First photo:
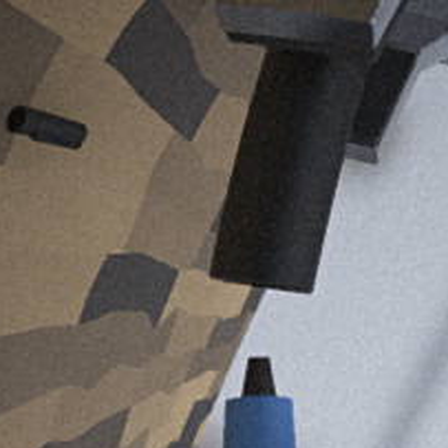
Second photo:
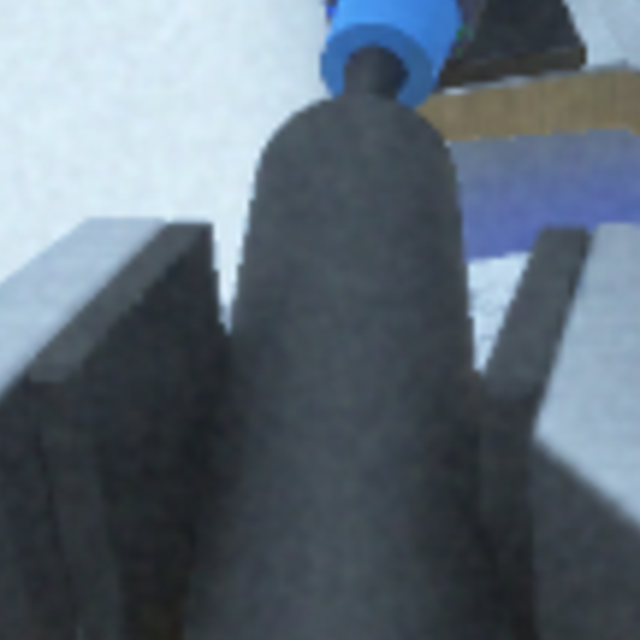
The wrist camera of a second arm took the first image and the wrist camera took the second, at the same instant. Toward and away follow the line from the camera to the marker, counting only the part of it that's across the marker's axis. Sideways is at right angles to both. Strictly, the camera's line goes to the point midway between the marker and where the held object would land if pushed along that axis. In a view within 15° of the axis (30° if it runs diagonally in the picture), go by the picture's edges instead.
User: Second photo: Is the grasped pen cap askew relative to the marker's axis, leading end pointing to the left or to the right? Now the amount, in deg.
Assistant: 7° left

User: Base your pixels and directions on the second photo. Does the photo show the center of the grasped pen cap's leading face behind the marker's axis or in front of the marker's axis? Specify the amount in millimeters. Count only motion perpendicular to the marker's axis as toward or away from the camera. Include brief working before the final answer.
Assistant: The second photo: leading end at (355,187), marker at (359,113)
The first photo: leading end at (260,285), marker at (258,358)
Let g be the gap along the axis, d the offset away from the second photo's camera, and s the offset to the right in the second photo
s ≈ 1.4 mm
In the second photo it looks 4.5 mm out along the axis: 0.61 g + 0.79 d - 0.01 s = 4.5
In the first photo it looks 9.0 mm out along the axis: 0.98 g - 0.12 d + 0.16 s = 9.0
Solving: g = 8.8 mm, d = -1.1 mm
Final answer: 1.1 mm in front

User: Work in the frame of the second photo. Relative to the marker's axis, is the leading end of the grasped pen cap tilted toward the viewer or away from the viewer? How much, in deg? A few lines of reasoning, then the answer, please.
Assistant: If it were straight, the grasped pen cap would be seen about 40° from end-on
It's seen about 24° from end-on
Its rear end leans 40 - 24 = 16° toward the viewer, so its leading end points away from the viewer
Final answer: 16° away

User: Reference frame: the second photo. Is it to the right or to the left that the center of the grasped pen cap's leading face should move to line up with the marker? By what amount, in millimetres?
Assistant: 1.4 mm left
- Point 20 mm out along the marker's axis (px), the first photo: (263,211)
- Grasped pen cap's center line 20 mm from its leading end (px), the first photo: (295,134)
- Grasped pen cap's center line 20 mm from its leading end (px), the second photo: (350,341)
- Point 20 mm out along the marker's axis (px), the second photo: (288,308)
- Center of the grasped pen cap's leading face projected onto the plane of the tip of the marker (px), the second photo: (384,108)
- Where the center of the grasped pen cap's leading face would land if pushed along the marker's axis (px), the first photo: (259,355)
